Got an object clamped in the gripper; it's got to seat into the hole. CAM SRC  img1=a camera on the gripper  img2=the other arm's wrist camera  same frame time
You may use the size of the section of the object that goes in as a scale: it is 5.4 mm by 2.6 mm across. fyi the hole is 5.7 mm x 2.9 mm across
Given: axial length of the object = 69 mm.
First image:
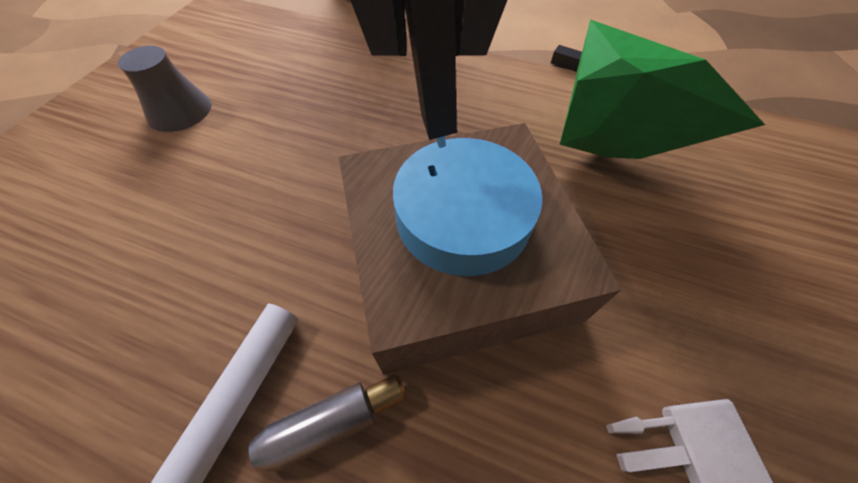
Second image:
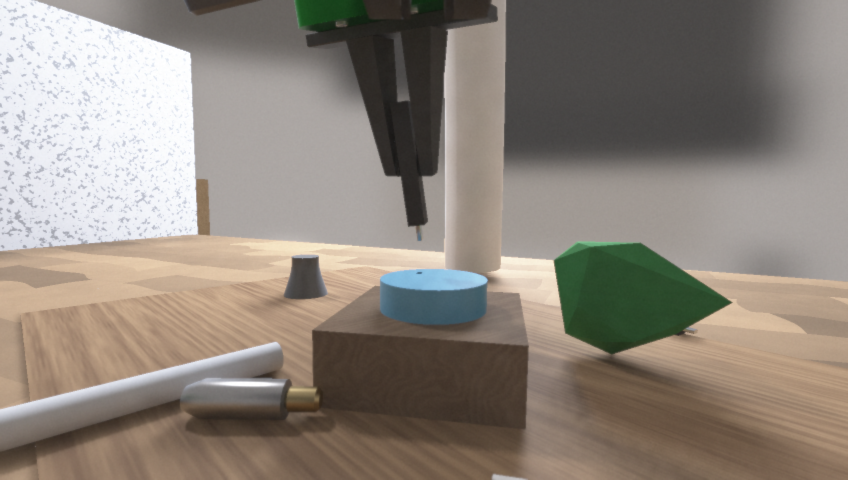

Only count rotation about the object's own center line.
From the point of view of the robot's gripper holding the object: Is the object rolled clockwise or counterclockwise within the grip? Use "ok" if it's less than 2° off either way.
counterclockwise
